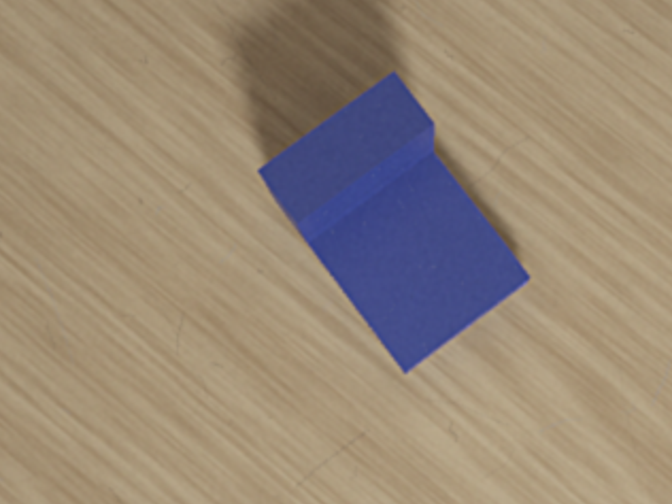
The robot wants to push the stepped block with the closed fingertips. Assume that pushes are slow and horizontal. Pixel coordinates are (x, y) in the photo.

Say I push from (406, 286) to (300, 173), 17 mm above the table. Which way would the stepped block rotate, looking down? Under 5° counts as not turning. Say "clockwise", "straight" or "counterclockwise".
clockwise
